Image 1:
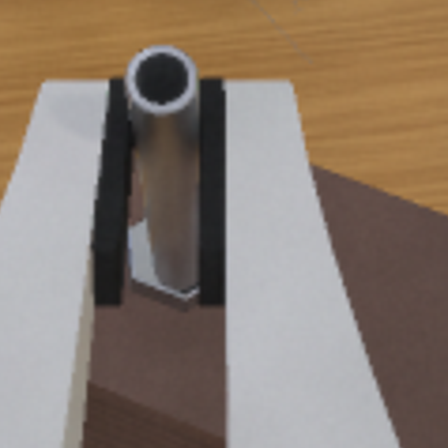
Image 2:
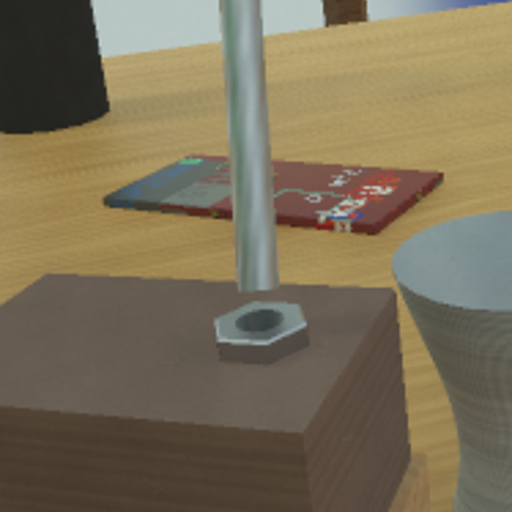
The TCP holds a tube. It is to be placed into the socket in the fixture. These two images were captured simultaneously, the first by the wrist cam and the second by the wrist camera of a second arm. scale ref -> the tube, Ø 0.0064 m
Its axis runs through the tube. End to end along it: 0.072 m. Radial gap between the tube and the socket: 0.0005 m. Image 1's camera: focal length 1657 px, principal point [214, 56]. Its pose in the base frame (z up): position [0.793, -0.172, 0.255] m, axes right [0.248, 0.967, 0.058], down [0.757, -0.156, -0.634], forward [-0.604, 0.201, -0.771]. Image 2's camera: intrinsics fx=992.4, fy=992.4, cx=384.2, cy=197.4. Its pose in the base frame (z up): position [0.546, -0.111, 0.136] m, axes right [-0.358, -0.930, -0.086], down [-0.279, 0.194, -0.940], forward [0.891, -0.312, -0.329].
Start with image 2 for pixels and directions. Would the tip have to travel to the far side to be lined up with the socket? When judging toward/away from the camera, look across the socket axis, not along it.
no

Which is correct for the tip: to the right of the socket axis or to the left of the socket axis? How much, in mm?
1 mm right

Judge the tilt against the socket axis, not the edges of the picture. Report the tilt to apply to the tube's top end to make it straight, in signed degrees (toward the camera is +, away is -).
+19°

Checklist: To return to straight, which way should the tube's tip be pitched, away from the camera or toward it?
The tip should be pitched 19° away from the camera.

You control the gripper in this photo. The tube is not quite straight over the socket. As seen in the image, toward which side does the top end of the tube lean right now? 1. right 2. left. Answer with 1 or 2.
1

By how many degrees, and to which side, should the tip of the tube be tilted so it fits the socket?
4° to the right
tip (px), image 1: [178, 265]
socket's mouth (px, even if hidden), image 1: [179, 248]
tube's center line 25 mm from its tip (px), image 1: [174, 215]
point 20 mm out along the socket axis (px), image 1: [186, 157]
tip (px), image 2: [258, 288]
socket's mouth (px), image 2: [259, 320]
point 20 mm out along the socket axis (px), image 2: [241, 194]
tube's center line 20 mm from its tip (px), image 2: [250, 158]
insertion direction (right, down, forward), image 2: [0.09, 0.94, 0.33]
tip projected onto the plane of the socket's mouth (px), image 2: [261, 307]
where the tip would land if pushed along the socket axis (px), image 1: [177, 278]
